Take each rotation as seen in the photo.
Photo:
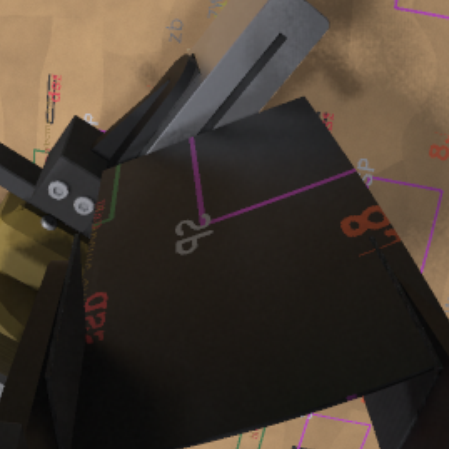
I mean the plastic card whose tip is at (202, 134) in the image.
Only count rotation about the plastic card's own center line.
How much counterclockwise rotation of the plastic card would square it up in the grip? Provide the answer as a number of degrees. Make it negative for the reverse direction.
-24

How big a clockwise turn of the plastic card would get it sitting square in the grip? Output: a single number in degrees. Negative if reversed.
24
